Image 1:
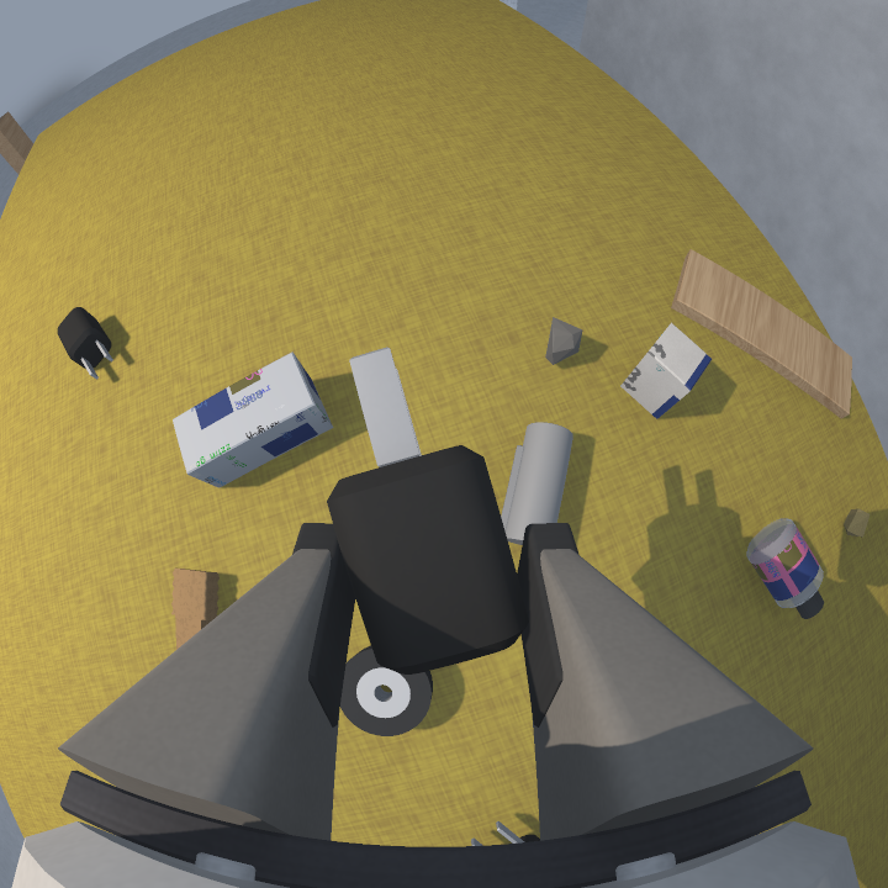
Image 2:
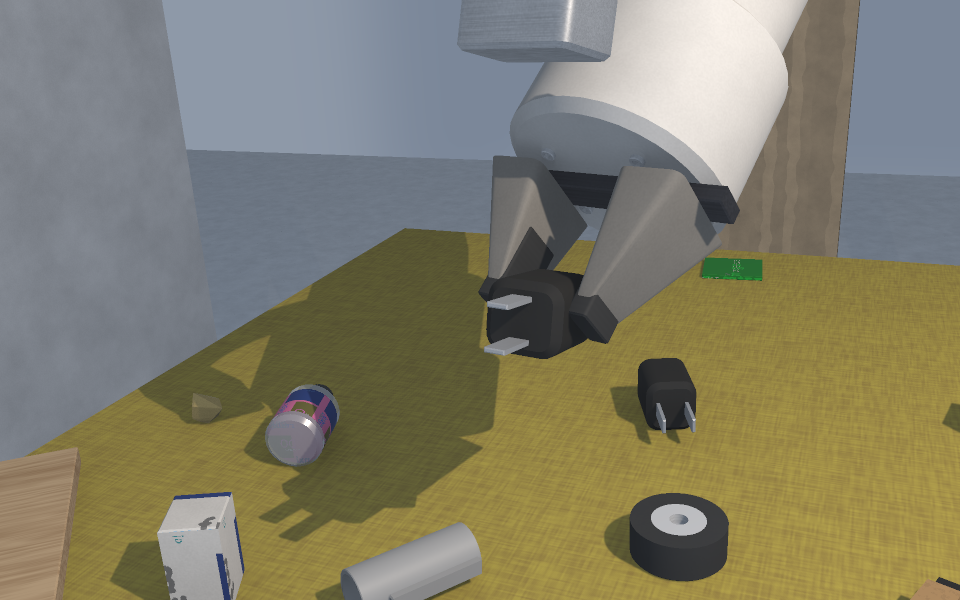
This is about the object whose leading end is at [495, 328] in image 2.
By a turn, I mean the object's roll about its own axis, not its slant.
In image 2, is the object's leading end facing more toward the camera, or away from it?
toward
